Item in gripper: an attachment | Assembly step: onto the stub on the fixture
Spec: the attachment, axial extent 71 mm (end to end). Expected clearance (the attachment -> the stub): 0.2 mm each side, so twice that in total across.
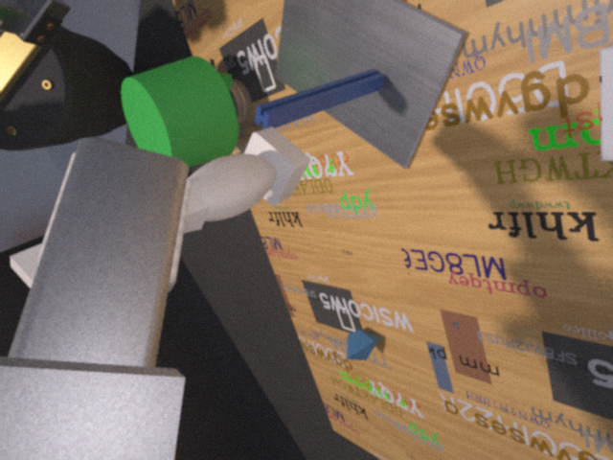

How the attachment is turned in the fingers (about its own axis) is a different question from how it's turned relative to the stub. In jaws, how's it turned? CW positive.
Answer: -12°
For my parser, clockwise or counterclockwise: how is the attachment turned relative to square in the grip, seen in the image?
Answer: counterclockwise
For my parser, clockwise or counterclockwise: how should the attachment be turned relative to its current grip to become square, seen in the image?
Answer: clockwise
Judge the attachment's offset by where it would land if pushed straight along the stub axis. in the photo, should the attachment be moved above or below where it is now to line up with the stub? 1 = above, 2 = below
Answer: 1
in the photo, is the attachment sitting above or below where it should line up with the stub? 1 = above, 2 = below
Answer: 2
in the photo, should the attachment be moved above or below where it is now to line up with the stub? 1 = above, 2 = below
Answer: 1
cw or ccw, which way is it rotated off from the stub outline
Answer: cw
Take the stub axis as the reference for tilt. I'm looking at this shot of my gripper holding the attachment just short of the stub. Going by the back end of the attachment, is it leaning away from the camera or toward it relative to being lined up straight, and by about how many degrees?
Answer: Toward the camera, 16°
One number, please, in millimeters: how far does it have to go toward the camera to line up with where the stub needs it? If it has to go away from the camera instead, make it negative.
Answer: -15 mm
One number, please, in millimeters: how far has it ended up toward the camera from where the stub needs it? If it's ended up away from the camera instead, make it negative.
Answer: +15 mm
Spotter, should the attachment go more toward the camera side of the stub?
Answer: No
